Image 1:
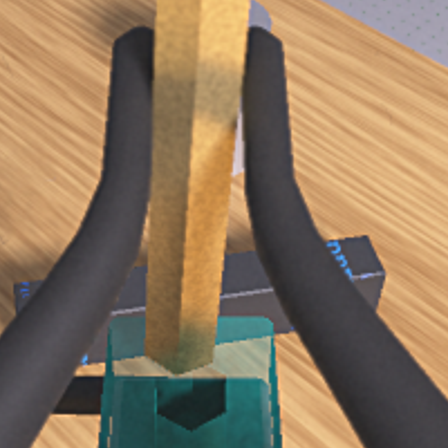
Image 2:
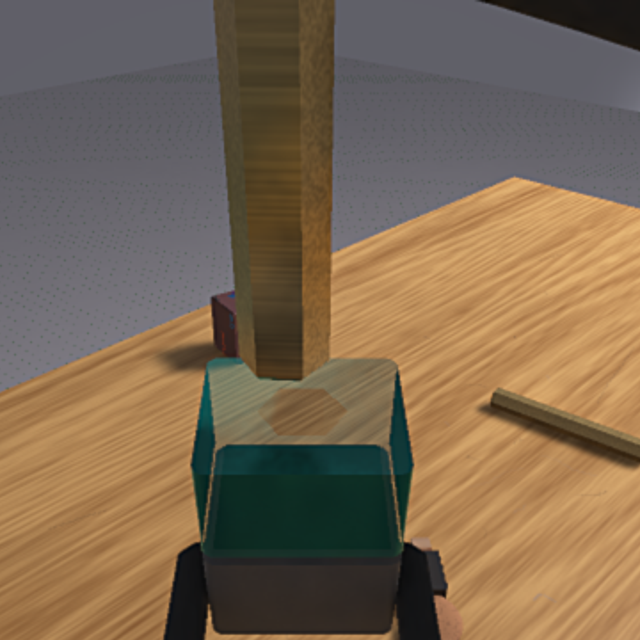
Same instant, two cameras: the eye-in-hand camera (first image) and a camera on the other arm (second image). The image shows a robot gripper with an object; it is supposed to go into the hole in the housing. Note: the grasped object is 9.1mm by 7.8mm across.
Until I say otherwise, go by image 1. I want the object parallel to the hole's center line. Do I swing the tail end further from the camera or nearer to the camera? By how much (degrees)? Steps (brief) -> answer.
If it were straight, the object would be seen about 36° from end-on
It's seen about 37° from end-on
Its tail end leans 37 - 36 = 1° further from the camera, so its tip points nearer to the camera
So: nearer, 1°
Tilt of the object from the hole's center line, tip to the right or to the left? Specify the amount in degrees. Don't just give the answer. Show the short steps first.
Tip at (180, 345)
30 mm back along its center line: (193, 152)
If it were straight, that would be at (177, 154)
The difference has a component of 16.4 px to the right
At about 10.24 px/mm, that's 16.4 / 10.24 = 1.6 mm
Its tail end leans asin(1.6 / 30) = 3° that way, so its tip points to the left
So: left, 3°
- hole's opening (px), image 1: (190, 393)
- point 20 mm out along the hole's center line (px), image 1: (190, 282)
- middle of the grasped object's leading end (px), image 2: (284, 362)
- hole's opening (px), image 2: (302, 411)
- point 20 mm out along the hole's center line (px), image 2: (302, 226)
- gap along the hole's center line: 6.8 mm
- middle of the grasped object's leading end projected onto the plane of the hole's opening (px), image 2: (285, 417)
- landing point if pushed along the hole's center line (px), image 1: (181, 380)
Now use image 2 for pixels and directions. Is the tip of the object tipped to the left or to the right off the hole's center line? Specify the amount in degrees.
right, 1°
